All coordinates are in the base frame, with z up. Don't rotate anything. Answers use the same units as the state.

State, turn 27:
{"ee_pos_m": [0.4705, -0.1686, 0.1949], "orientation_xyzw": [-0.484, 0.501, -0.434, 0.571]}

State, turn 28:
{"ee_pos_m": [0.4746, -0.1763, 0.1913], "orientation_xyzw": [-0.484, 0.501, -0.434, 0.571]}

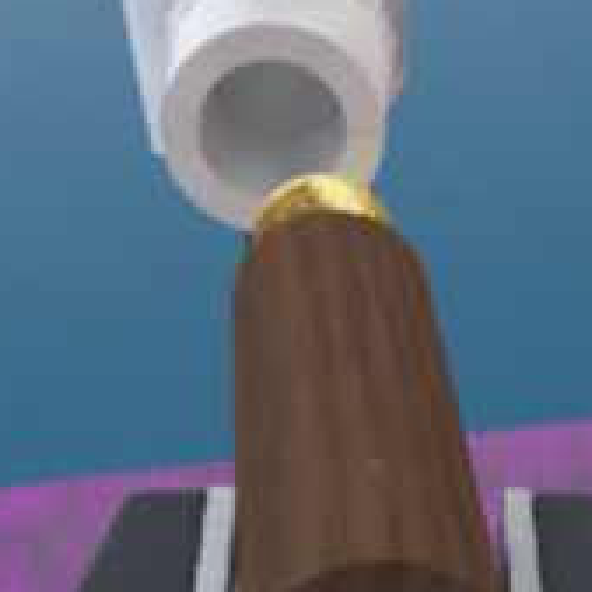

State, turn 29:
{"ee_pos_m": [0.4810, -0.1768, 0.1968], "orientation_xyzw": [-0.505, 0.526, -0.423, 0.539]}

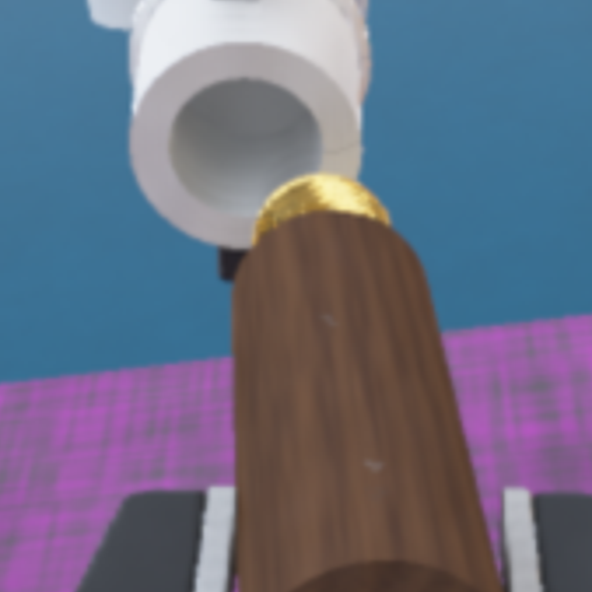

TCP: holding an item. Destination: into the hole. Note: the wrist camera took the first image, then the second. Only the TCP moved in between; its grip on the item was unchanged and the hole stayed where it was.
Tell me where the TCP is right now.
[0.4810, -0.1768, 0.1968]

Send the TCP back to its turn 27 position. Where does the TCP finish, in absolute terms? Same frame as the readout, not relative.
[0.4705, -0.1686, 0.1949]
